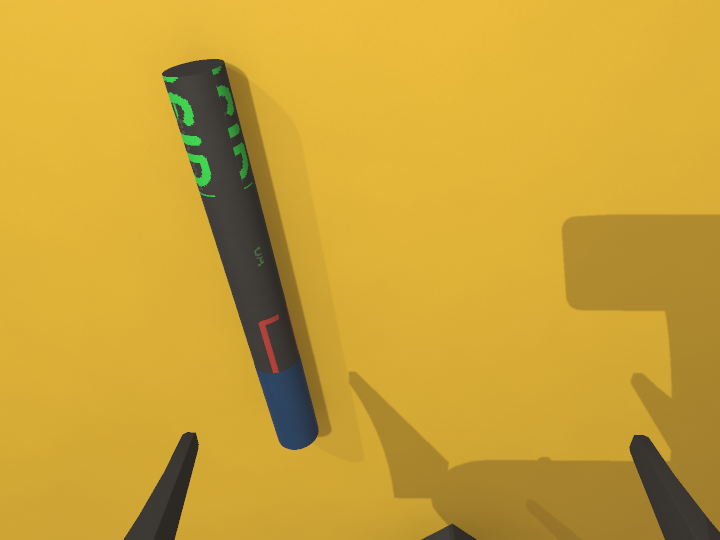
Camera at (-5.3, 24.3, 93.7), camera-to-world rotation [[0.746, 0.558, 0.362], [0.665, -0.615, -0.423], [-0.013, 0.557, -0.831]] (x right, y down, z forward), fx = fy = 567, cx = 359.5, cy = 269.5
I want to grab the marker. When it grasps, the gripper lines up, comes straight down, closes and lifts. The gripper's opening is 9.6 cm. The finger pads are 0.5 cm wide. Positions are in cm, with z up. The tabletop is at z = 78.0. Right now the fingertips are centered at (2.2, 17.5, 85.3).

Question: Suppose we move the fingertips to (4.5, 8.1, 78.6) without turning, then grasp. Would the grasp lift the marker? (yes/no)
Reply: no
